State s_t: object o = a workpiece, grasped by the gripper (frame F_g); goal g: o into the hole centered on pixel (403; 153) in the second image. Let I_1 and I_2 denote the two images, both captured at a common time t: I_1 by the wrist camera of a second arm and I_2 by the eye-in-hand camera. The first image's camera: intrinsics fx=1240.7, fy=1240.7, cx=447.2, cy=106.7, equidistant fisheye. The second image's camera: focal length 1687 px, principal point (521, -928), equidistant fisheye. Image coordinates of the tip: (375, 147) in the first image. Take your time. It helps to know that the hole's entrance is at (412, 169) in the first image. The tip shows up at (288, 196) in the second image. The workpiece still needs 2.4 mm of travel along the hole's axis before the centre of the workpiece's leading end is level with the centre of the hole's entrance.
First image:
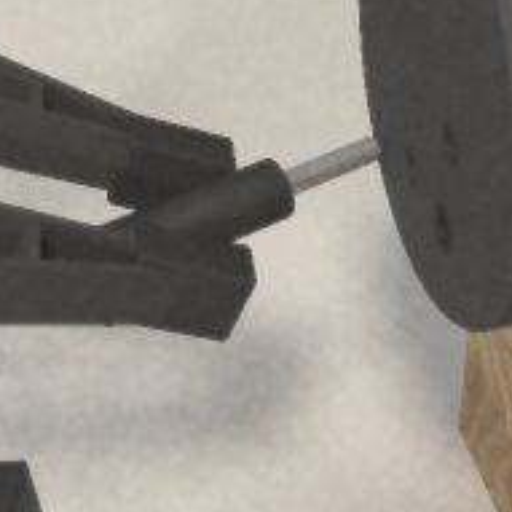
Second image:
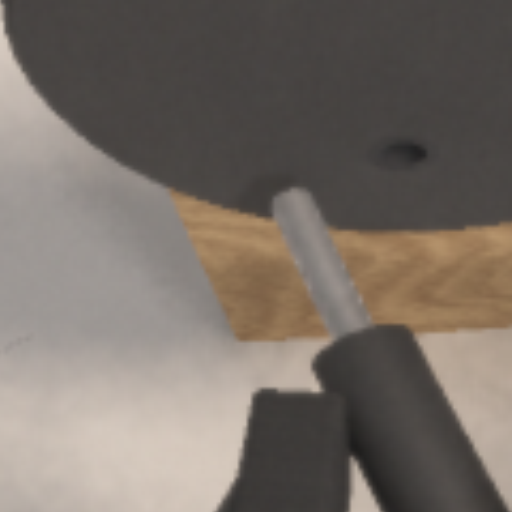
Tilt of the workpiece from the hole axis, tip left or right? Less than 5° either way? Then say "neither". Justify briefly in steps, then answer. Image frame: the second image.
Tip at (288, 196)
30 mm back along its center line: (418, 461)
If it were straight, that would be at (289, 486)
The difference has a component of 129.8 px right
At about 12.29 px/mm, that's 129.8 / 12.29 = 10.6 mm
Its rear end leans asin(10.6 / 30) = 21° that way, so its tip points left
So: Left
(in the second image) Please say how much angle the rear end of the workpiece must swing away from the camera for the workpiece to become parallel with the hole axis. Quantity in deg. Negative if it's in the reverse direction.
+2
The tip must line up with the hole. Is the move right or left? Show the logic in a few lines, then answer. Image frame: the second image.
Tip at (288, 196), hole at (403, 153)
Gap along the axis ≈ 2.4 mm
Pushed straight in, it lands at (288, 175)
Its miss has a component of 115.5 px left
Scale that way ≈ 10.91 px/mm
Offset = 115.5 / 10.91 = 10.6 mm
So: Right
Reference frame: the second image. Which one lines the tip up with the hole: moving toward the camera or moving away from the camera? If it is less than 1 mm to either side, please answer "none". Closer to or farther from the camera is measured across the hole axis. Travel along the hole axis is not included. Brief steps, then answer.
The second image: tip at (288, 196), hole at (403, 153)
The first image: tip at (375, 147), hole at (412, 169)
Let g be the gap along the axis, d the offset away from the second image's camera, and s the offset to the right in the second image
s ≈ -10.6 mm
In the second image it looks 4.1 mm out along the axis: 0.87 g + 0.5 d + 0.02 s = 4.1
In the first image it looks -4.3 mm across the axis (down is positive): 0.71 d + 0.7 s = -4.3
Solving: g = 2.4 mm, d = 4.4 mm
So: Toward
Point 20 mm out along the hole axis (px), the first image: (278, 190)
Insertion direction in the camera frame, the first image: [0.94, -0.13, 0.30]
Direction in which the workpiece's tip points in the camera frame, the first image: [0.77, -0.32, 0.56]
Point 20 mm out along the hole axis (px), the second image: (413, 342)
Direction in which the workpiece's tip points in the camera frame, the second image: [-0.43, -0.34, 0.83]
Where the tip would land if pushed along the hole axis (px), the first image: (390, 145)
